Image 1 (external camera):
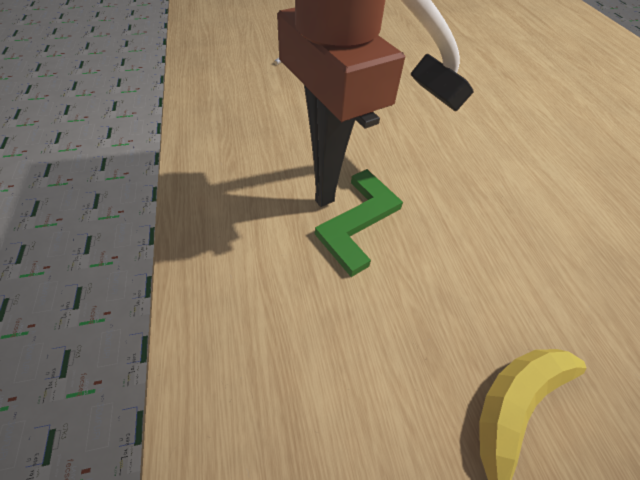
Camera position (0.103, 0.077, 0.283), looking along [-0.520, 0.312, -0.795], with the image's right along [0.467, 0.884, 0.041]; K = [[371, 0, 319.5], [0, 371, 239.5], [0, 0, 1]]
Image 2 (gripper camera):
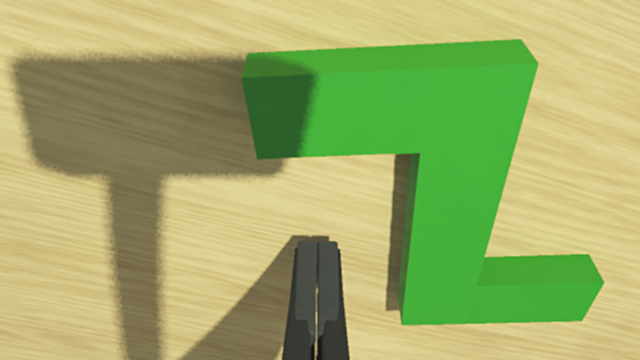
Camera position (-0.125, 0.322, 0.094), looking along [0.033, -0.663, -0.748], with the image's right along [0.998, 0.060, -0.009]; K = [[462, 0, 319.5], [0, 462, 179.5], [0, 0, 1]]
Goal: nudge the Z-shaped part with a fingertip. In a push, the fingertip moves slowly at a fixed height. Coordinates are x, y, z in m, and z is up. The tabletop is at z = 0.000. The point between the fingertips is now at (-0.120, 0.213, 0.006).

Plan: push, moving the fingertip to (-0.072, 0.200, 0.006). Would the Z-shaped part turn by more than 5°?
Yes

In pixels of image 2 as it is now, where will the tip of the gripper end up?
(466, 290)

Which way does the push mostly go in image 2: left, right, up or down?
right

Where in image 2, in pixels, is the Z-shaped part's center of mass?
(448, 213)

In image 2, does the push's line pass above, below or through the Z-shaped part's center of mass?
Below it

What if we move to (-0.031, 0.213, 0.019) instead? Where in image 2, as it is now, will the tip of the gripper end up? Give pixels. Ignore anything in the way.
(629, 308)

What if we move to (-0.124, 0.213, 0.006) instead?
(305, 258)

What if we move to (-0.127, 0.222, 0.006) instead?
(294, 237)
